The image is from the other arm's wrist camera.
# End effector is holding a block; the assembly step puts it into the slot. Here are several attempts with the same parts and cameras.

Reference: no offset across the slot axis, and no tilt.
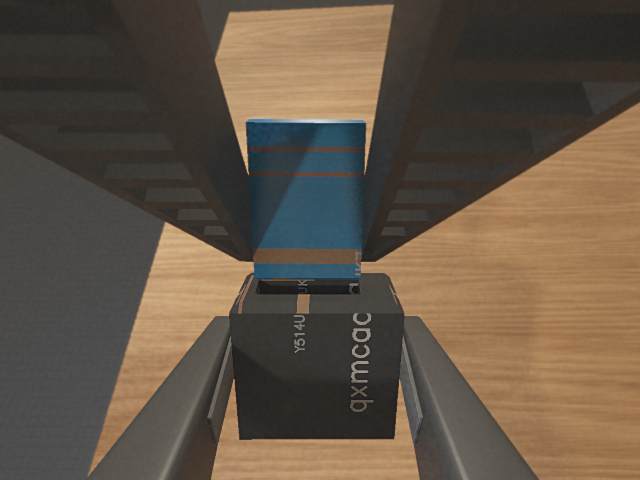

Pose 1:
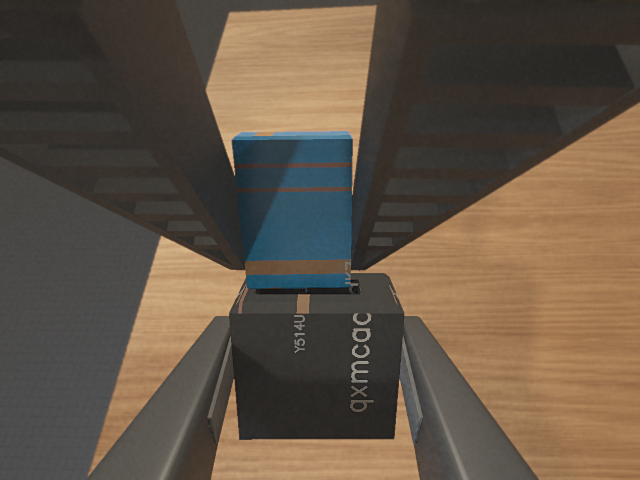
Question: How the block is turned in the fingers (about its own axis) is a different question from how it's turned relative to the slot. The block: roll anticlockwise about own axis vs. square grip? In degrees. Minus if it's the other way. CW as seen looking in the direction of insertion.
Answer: 0
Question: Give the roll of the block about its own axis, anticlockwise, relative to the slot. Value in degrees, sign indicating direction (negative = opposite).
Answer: 0
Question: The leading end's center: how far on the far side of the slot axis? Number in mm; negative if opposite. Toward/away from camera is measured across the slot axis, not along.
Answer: 1.9
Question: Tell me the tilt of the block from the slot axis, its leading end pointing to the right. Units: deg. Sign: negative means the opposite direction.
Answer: 1
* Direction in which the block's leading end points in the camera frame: [0.01, 0.92, 0.39]
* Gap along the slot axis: 0.7 mm

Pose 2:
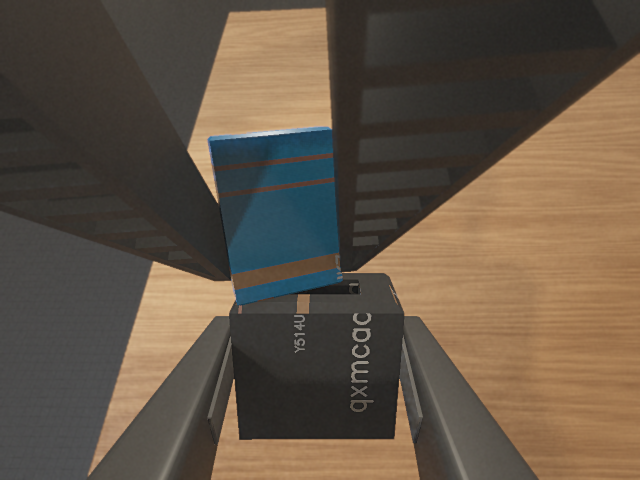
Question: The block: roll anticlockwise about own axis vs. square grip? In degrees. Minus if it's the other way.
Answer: 20
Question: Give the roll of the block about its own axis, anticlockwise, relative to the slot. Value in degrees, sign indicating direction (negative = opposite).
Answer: 20
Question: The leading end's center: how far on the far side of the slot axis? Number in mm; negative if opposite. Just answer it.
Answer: -3.5
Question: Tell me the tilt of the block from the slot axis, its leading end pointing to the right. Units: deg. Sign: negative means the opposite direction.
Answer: 5
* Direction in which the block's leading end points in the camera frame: [0.08, 0.95, 0.31]
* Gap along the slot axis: 1.3 mm
